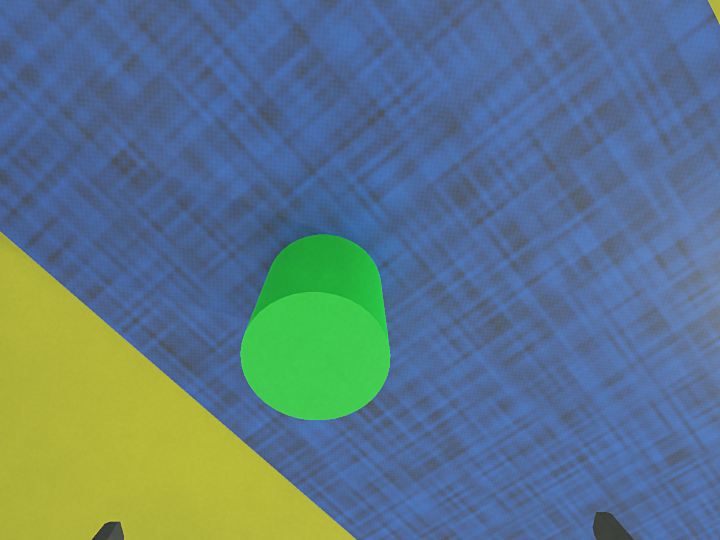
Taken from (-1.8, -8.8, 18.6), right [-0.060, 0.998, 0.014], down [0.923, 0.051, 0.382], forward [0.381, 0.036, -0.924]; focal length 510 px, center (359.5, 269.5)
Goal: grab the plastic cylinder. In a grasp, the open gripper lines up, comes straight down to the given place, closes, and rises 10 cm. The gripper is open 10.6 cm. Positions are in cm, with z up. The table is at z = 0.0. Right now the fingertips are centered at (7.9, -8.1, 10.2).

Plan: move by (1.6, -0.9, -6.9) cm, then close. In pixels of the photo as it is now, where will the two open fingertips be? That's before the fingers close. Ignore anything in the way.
(180, 396) and (475, 391)

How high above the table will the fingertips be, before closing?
3.3 cm

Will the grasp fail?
Yes

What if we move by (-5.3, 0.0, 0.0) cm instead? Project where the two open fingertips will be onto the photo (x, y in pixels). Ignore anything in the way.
(88, 317) and (661, 308)

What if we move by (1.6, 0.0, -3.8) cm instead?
(180, 461) and (527, 454)

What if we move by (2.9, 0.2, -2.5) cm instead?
(178, 528) and (540, 521)

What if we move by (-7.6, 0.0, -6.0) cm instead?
(180, 141) and (564, 136)
